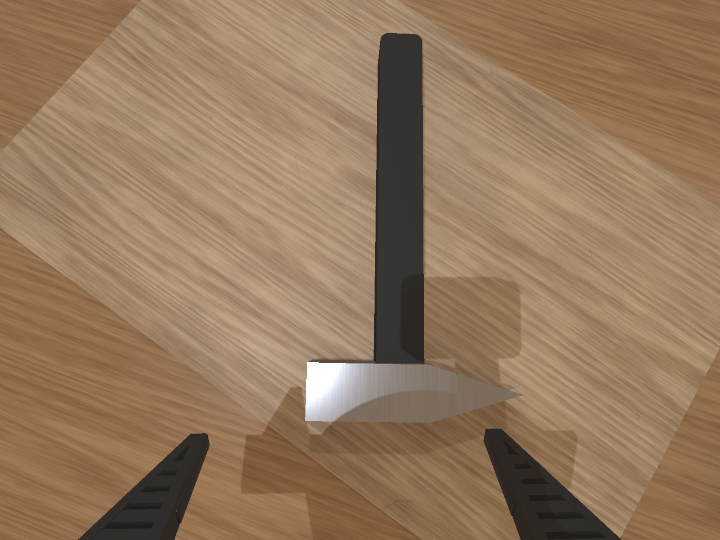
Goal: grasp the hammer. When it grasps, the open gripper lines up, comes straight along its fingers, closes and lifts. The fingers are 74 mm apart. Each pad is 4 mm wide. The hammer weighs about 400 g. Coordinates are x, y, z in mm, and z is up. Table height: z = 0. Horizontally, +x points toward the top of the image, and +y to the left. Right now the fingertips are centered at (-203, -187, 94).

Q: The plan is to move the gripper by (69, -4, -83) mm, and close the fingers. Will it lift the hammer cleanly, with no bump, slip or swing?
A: No

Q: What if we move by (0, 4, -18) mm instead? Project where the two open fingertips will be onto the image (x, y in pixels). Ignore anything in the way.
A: (216, 426) and (453, 422)

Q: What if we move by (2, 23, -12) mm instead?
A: (142, 421) and (394, 418)

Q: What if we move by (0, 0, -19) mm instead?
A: (229, 424) and (464, 420)

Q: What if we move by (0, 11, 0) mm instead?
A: (167, 439) and (444, 435)

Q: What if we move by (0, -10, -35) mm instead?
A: (270, 413) and (478, 410)

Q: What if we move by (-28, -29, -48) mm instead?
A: (325, 485) and (521, 481)
